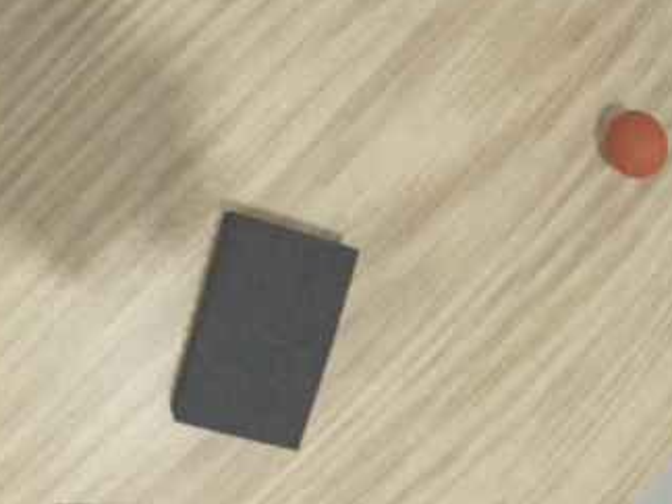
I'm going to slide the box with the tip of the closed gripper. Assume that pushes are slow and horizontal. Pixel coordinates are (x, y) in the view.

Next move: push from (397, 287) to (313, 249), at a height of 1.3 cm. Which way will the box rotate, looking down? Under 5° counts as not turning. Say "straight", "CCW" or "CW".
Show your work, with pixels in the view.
In the view, it goes mostly left.
The center of mass is at (262, 331).
The push's line passes above the center of mass.
Pushing left, above the center of mass, turns it counterclockwise.
Answer: CCW
